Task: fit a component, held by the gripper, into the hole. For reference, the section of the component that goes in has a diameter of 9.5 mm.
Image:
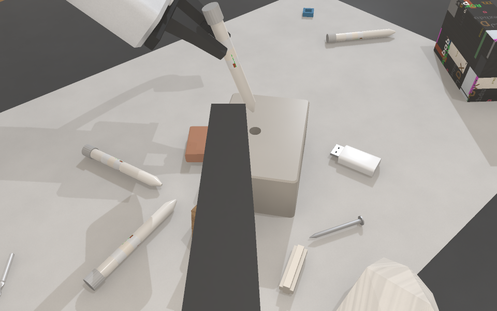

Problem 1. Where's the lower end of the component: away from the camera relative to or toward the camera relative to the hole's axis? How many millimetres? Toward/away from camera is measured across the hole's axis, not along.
away, 1.8 mm
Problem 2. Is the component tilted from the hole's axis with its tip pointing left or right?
right
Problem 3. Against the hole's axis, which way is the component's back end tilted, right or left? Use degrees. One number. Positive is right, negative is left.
-17
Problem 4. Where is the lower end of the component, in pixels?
(253, 111)
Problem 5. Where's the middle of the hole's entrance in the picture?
(255, 130)
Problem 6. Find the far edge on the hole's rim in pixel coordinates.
(255, 126)
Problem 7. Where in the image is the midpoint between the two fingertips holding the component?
(226, 47)
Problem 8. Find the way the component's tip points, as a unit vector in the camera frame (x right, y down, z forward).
[0.32, 0.67, 0.67]
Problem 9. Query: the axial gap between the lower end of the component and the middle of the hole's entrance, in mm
20.0 mm
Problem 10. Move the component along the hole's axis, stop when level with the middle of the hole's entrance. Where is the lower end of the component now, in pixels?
(253, 129)
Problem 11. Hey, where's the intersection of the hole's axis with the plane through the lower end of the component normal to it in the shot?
(254, 112)
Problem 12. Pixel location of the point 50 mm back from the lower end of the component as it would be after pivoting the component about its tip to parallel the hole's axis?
(252, 58)
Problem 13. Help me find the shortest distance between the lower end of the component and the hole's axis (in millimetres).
2.2 mm
